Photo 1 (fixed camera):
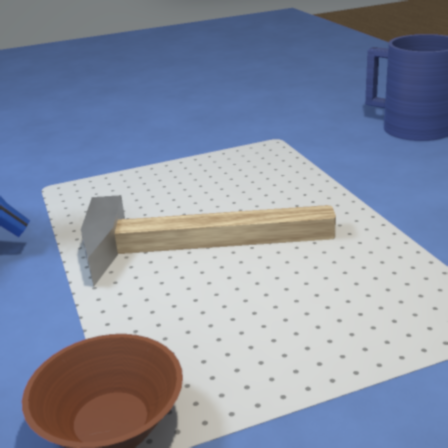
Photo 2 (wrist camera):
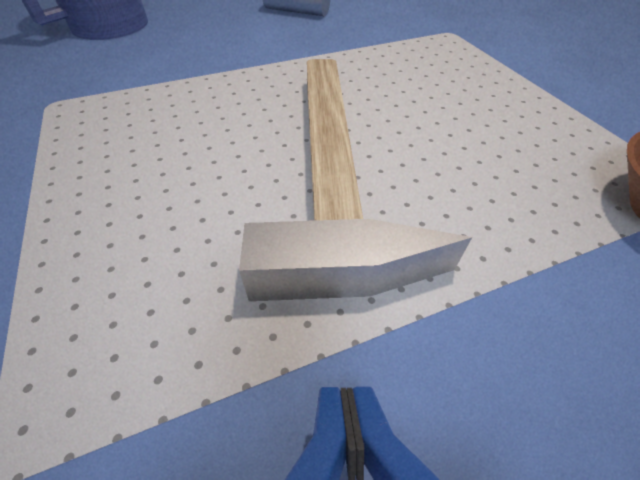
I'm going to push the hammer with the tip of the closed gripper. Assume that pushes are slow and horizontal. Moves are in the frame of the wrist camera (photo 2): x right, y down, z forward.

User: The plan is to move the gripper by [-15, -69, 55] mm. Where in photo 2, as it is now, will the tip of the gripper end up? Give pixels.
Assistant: [308, 213]

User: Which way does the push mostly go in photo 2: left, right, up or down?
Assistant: up

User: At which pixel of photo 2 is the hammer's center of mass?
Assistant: [333, 242]

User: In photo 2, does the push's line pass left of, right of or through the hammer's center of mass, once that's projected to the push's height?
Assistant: Left of it

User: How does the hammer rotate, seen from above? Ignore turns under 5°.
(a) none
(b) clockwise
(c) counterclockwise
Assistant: b
